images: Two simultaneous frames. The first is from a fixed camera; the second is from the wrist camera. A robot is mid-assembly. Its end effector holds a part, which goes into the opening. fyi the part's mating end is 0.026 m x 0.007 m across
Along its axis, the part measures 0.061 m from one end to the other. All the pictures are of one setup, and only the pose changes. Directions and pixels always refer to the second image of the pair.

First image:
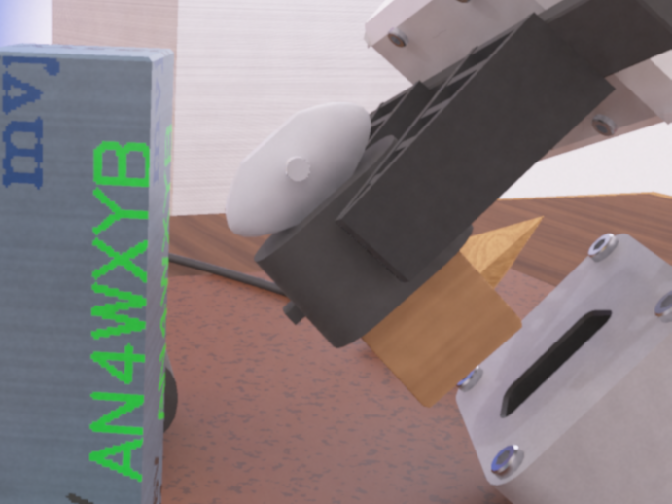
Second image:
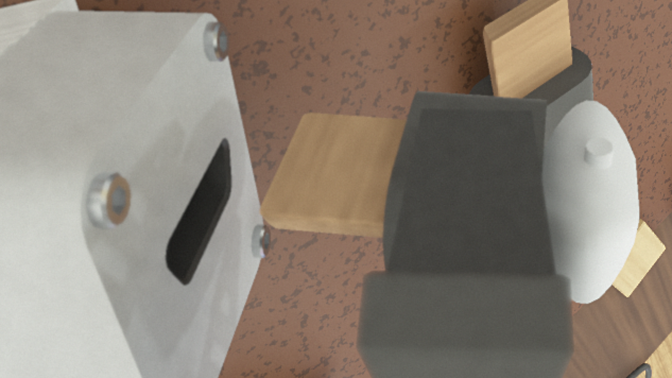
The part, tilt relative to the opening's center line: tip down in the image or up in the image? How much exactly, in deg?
up, 4°

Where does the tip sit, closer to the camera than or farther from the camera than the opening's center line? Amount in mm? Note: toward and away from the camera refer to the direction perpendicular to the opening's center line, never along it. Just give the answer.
farther, 8.9 mm

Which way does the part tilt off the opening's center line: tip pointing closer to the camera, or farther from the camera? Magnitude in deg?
farther, 4°

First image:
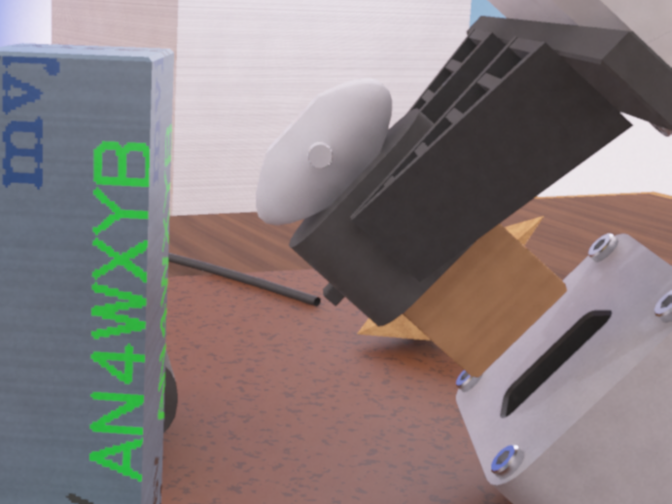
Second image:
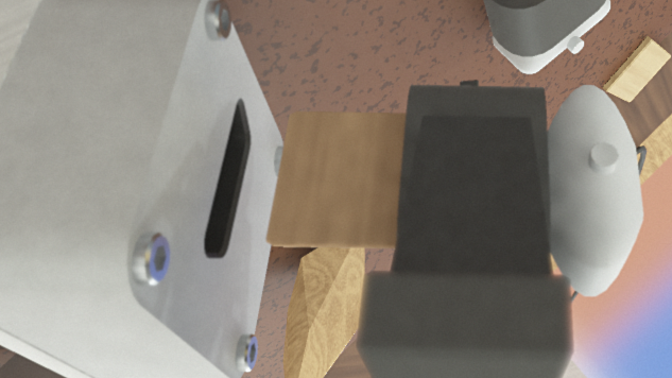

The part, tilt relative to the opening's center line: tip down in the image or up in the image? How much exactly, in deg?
0°

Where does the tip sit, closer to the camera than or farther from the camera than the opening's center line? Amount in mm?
0.0 mm

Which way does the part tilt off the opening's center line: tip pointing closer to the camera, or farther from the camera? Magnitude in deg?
0°

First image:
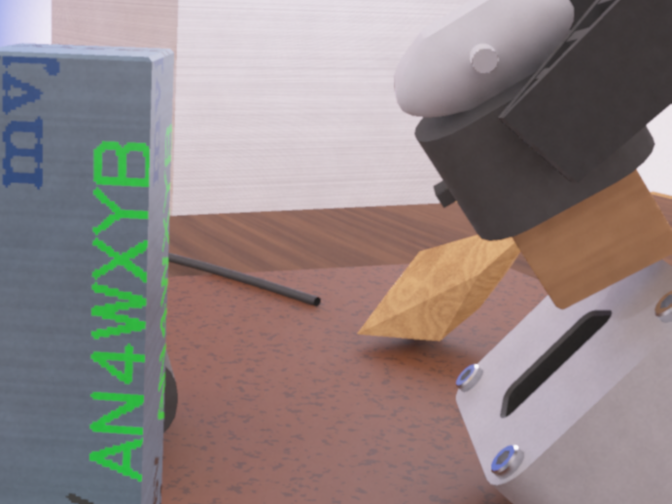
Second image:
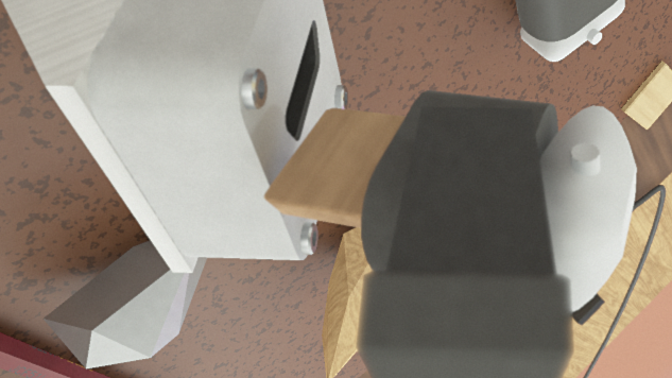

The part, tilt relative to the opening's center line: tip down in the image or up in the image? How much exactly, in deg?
up, 5°

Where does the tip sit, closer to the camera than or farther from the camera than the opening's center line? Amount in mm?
closer, 13.8 mm

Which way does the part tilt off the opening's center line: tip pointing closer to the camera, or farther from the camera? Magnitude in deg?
farther, 15°

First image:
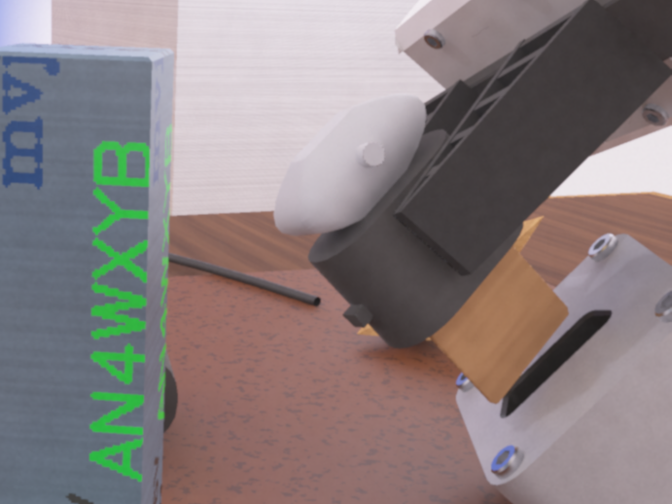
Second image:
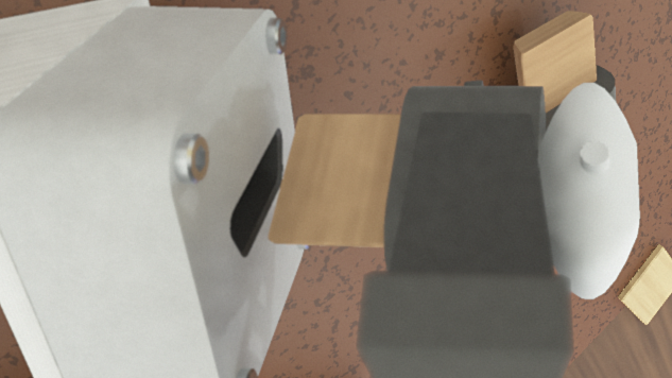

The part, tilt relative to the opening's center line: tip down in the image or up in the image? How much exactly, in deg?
down, 1°

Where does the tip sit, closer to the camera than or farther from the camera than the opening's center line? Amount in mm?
farther, 2.7 mm

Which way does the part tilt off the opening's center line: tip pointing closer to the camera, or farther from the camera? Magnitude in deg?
farther, 7°

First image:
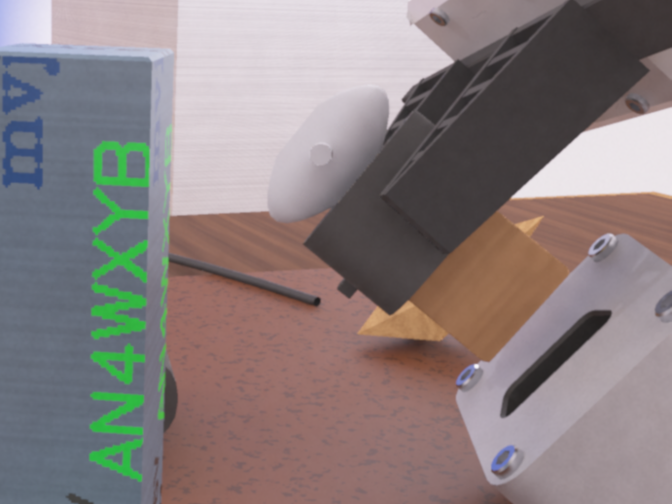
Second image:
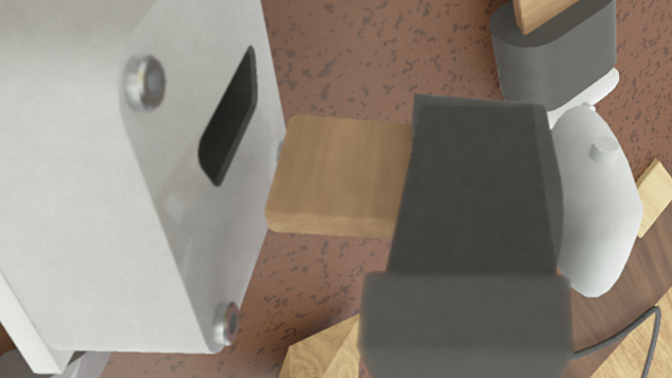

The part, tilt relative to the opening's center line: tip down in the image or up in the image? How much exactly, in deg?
up, 3°

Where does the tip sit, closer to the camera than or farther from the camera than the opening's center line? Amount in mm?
farther, 4.5 mm

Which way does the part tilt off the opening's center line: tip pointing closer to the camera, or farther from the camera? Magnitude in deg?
closer, 7°
